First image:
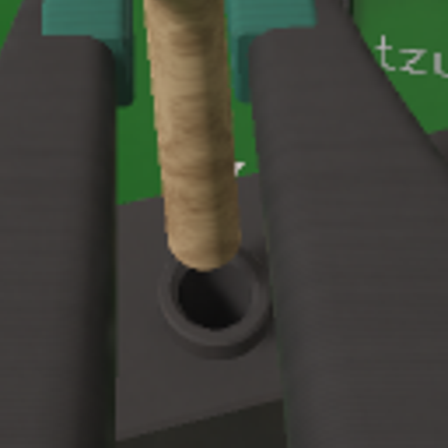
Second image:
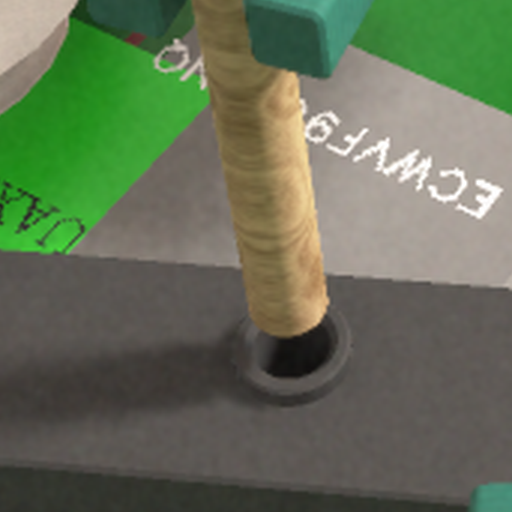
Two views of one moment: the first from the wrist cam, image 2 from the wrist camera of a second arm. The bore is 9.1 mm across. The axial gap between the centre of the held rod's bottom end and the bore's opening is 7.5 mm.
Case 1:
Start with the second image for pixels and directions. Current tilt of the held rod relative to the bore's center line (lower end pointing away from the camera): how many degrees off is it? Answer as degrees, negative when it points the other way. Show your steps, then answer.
Lower end at (288, 308)
30 mm back along its center line: (261, 136)
If it were straight, that would be at (257, 136)
The difference has a component of 0.7 px closer to the camera
At about 7.3 px/mm, that's 0.7 / 7.3 = 0.1 mm
Its top leans asin(0.1 / 30) = 0° that way
Final answer: 0
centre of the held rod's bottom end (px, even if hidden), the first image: (204, 241)
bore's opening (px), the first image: (214, 288)
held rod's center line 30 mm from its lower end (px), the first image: (187, 49)
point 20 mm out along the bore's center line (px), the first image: (206, 167)
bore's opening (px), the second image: (291, 341)
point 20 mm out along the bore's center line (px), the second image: (271, 236)
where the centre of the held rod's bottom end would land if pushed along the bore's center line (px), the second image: (295, 346)
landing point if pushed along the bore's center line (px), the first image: (207, 285)
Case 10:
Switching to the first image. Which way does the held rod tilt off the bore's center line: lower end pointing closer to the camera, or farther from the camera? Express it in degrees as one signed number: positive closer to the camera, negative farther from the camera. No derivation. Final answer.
0
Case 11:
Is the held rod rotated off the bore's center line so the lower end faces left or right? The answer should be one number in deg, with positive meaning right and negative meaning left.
1
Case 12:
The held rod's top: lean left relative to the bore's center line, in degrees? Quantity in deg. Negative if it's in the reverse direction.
1
